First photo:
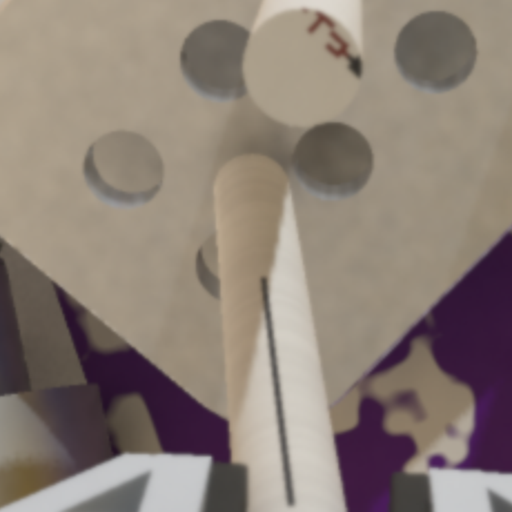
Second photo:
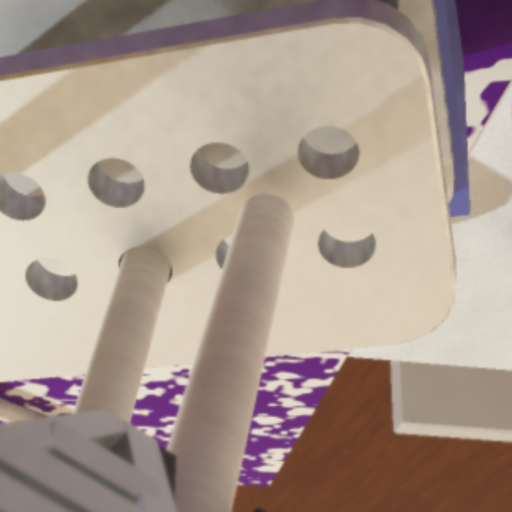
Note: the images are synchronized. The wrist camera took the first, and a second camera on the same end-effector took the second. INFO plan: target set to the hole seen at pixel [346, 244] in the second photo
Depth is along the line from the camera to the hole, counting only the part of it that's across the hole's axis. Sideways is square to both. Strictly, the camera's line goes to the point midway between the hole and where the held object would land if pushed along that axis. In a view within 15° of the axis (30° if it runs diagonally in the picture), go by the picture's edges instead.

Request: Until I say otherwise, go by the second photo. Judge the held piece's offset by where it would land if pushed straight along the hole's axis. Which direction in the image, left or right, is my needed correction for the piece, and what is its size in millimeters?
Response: Right, 9.2 mm

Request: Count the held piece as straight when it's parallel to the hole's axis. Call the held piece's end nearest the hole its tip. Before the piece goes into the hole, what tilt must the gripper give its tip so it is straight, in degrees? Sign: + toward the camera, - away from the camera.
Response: +9°

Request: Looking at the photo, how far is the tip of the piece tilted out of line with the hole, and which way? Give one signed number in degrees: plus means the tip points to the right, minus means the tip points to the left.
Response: 2°

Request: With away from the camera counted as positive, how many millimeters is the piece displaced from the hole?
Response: -5.7 mm
